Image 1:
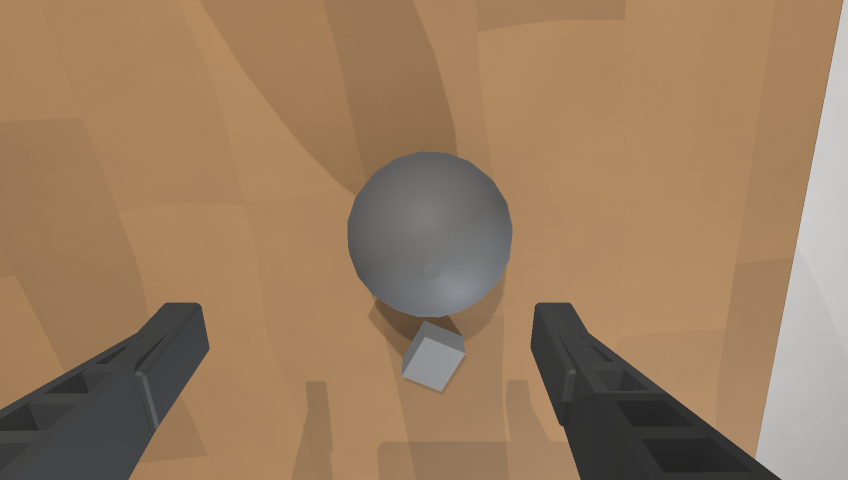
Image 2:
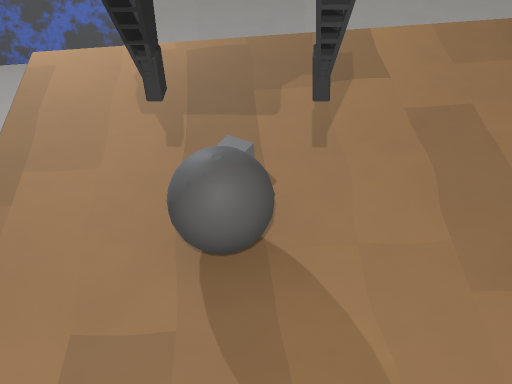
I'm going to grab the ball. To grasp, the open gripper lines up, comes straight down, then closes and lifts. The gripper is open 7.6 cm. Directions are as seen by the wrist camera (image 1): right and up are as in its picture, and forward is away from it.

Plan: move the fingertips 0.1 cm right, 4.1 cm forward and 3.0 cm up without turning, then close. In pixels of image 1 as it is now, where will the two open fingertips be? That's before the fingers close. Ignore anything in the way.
(269, 210) and (507, 211)

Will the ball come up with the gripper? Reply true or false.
false

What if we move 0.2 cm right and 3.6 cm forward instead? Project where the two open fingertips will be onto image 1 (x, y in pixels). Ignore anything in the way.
(265, 305) and (511, 305)

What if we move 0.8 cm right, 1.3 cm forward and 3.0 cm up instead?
(257, 202) and (550, 203)

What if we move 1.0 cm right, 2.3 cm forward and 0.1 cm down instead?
(280, 315) and (550, 315)

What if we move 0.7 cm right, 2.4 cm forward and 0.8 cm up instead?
(270, 284) and (538, 284)
